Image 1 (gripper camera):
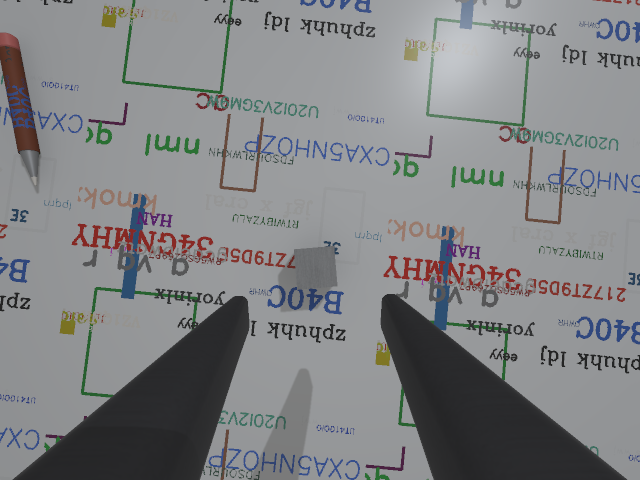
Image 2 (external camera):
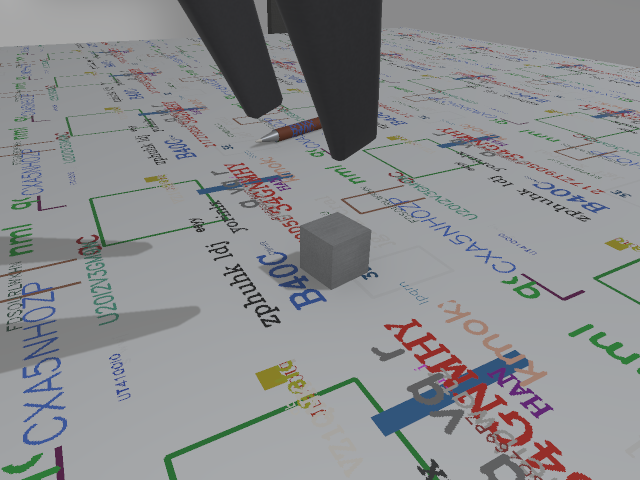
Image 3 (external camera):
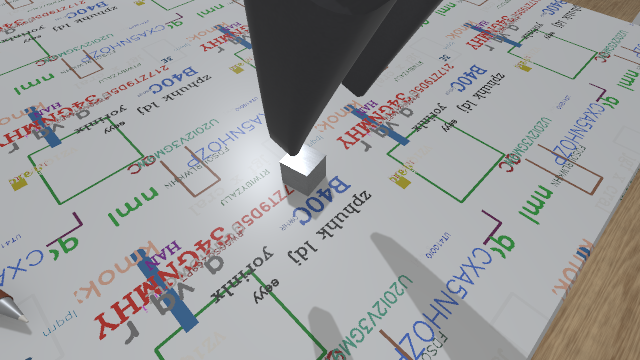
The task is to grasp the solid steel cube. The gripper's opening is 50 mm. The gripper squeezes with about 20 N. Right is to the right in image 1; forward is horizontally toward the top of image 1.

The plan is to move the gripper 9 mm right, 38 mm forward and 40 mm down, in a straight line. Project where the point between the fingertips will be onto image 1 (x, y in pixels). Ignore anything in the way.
[333, 222]

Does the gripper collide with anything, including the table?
No.

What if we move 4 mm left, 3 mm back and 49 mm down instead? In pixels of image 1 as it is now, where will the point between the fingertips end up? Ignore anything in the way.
[308, 300]

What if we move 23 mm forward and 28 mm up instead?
[315, 251]

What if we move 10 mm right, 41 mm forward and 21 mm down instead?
[338, 211]

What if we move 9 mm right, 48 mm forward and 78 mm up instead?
[382, 74]

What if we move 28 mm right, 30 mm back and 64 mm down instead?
[363, 344]

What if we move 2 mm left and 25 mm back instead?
[309, 378]

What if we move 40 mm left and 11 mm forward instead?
[208, 283]
